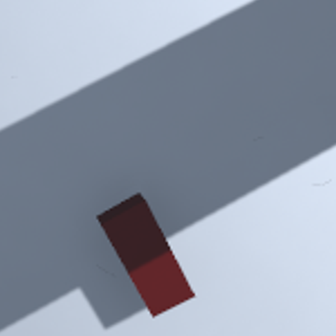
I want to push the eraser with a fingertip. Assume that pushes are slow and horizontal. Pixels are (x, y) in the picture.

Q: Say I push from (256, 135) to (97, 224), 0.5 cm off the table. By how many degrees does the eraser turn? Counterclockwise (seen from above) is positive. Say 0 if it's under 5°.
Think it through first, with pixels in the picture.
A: In the picture, it goes mostly left.
The center of mass is at (146, 256).
The push's line passes above the center of mass.
Pushing left, above the center of mass, turns it counterclockwise.
Answer: 41
